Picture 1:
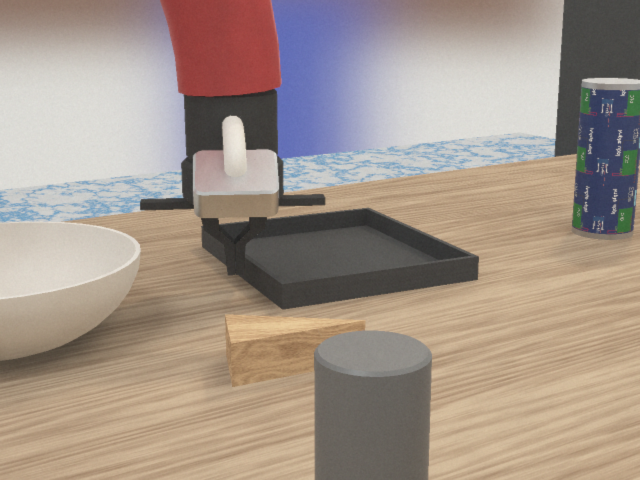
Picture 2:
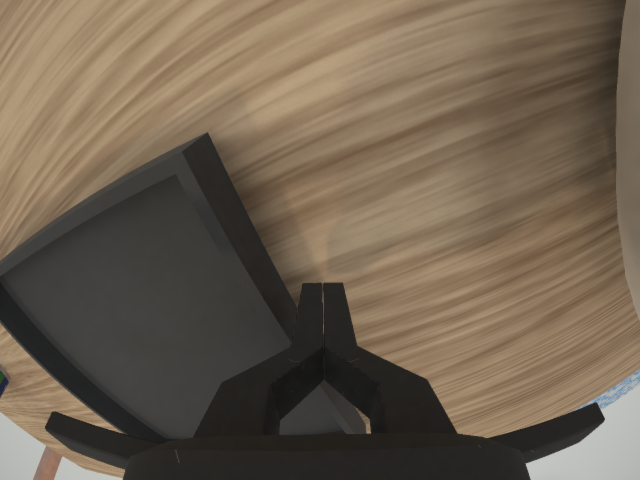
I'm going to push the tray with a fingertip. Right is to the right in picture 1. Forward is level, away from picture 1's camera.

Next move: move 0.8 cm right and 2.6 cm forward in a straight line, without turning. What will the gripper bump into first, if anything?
The tray
